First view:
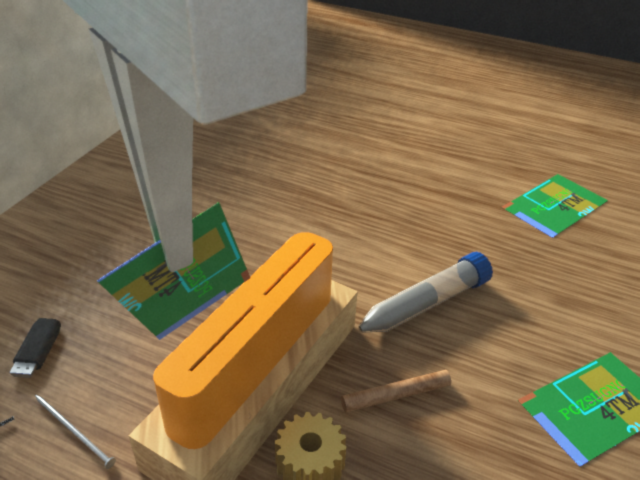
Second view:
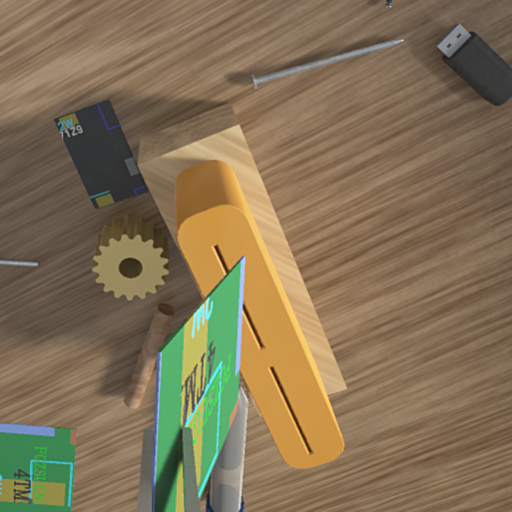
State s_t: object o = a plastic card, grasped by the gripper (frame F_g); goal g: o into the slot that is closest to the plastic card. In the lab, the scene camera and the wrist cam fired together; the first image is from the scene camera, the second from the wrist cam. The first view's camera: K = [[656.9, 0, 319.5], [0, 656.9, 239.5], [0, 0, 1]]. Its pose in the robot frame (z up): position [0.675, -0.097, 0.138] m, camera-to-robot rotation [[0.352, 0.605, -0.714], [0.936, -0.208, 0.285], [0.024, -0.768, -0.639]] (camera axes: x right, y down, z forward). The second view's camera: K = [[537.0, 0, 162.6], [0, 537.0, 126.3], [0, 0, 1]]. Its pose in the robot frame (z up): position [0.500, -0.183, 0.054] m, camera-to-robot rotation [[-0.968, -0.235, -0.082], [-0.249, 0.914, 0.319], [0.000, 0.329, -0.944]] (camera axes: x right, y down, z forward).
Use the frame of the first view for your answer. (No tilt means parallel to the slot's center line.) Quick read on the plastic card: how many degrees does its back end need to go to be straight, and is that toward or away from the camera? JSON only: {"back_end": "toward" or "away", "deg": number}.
{"back_end": "away", "deg": 26}
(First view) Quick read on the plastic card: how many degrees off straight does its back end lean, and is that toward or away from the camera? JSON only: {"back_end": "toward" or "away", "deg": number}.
{"back_end": "toward", "deg": 26}
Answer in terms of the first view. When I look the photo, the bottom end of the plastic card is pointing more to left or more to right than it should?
right
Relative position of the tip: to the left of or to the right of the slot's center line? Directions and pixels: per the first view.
left
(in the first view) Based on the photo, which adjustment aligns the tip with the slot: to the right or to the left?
right
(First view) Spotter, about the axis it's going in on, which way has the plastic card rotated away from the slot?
Clockwise
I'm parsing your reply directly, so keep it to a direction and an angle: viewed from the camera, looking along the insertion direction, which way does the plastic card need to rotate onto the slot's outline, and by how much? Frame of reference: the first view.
counterclockwise 23°
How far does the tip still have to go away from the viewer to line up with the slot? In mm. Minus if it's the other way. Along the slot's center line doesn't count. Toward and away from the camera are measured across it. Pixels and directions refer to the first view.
+8.2
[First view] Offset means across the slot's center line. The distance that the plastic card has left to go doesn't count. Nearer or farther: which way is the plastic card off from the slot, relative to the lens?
Nearer
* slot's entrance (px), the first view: [223, 336]
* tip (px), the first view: [205, 308]
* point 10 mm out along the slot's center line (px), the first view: [222, 324]
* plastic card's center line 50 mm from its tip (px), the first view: [181, 273]
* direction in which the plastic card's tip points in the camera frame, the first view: [0.04, 0.39, 0.92]
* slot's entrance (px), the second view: [239, 299]
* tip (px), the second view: [240, 332]
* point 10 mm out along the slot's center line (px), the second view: [242, 315]
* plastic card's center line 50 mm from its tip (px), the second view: [201, 400]
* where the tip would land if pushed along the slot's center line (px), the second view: [229, 278]
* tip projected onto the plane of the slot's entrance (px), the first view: [210, 350]
